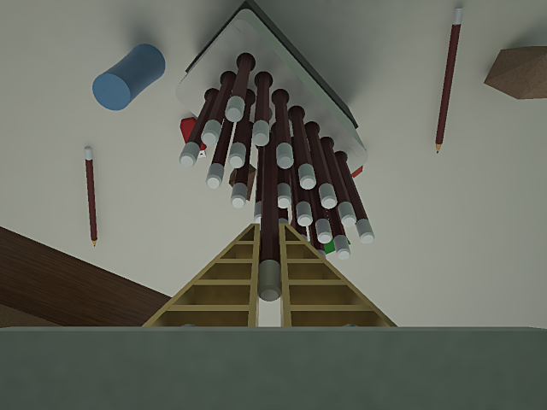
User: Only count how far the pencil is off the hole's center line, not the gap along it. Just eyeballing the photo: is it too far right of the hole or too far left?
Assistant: It's too far right.
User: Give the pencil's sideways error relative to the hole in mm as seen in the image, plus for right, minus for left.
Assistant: +4.1 mm
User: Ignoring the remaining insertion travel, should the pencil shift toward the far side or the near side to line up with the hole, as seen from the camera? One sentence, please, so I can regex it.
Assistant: It should shift toward the near side.
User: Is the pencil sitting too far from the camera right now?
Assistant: Yes
